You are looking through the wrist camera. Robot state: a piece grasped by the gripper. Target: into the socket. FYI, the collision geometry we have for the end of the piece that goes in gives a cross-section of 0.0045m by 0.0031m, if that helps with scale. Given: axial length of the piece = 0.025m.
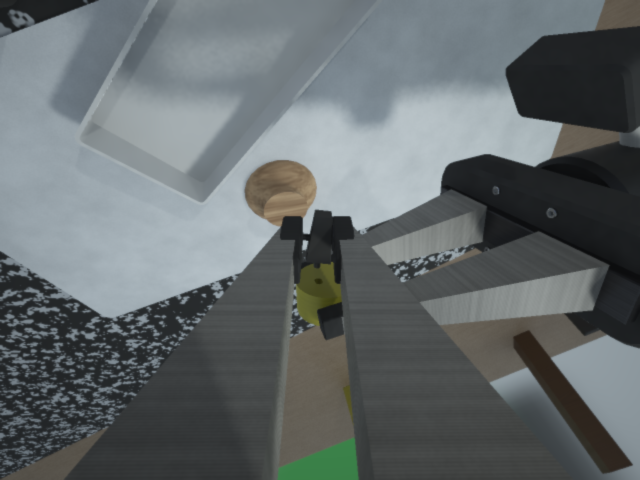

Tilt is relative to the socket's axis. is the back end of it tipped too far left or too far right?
right
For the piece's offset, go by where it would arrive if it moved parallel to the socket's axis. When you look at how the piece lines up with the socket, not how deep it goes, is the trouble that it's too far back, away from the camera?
Yes
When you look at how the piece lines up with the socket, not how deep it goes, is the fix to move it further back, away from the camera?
No
